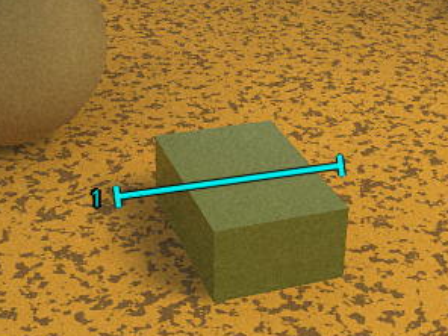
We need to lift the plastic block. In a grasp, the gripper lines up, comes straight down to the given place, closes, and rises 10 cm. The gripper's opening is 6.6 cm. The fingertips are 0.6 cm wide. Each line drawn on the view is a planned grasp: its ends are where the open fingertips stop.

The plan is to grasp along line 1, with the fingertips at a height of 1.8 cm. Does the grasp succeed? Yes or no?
Yes
